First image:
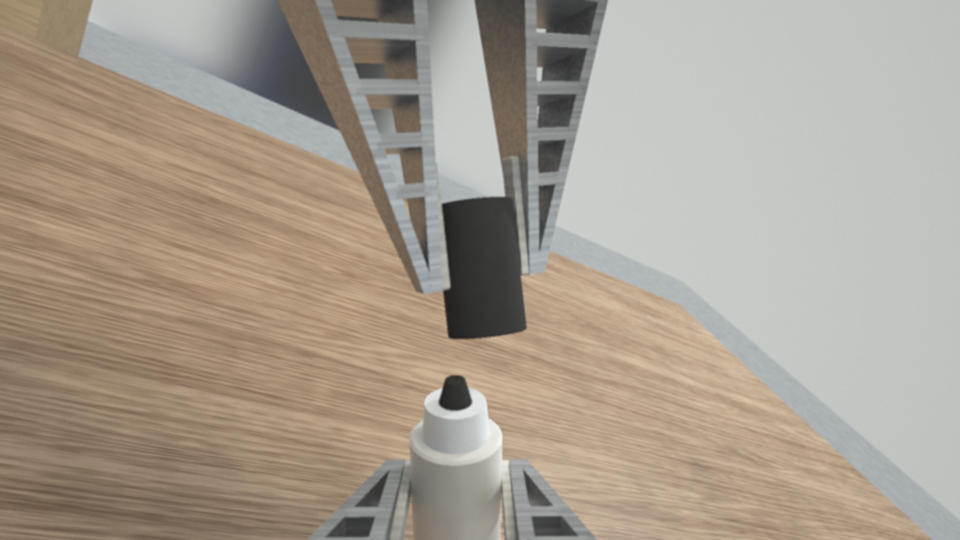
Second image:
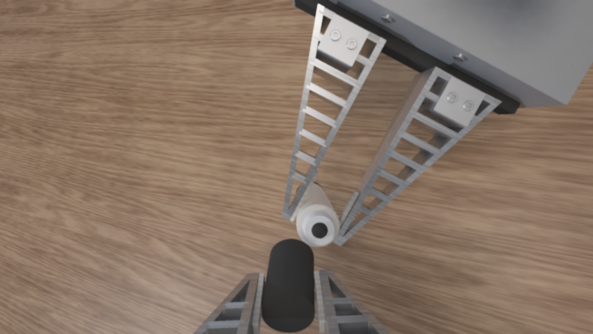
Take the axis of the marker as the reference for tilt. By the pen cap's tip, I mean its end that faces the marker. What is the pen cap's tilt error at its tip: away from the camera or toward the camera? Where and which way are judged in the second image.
The tip is off by 19° toward the camera.
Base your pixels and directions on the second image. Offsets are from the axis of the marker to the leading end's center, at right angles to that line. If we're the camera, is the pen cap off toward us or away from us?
away from us
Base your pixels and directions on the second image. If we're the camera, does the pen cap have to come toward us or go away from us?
toward us
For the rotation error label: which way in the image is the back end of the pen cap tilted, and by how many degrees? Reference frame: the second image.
Left, 4°
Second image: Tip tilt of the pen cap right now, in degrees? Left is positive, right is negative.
-4°
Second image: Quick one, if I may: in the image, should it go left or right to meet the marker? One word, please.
right
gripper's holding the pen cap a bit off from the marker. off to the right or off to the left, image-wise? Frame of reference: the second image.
to the left
